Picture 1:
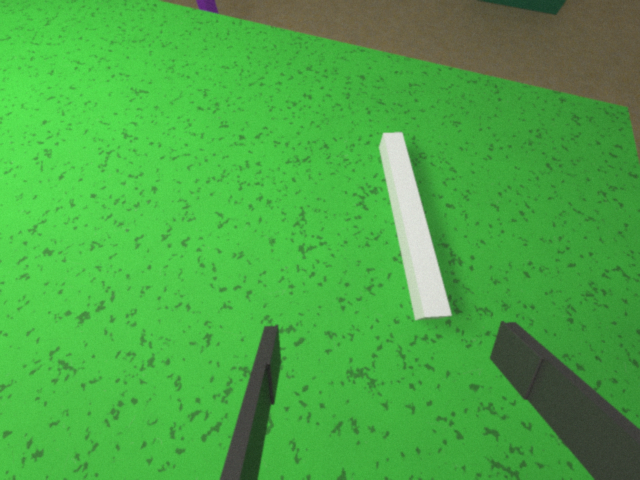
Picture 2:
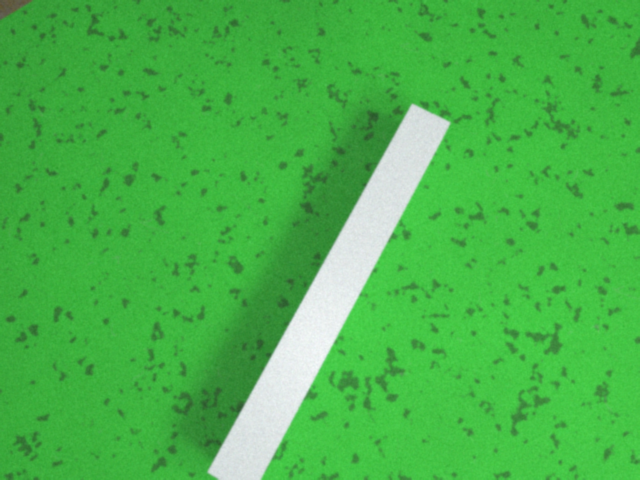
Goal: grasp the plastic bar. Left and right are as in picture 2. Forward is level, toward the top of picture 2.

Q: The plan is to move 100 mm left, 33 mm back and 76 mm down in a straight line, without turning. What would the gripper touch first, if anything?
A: Nothing
